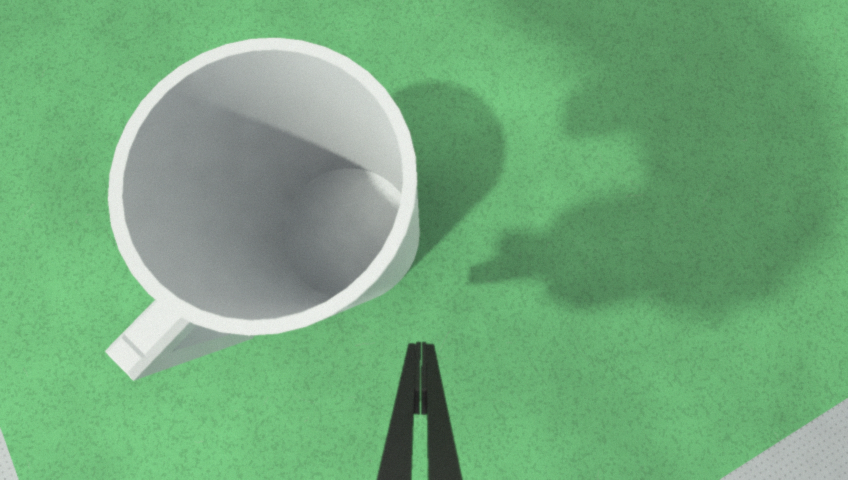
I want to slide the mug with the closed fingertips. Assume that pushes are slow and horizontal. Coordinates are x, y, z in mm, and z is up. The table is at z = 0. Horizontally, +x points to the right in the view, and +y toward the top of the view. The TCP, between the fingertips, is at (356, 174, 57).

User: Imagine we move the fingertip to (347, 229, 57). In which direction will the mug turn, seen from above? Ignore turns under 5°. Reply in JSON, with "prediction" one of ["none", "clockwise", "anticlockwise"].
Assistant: {"prediction": "anticlockwise"}
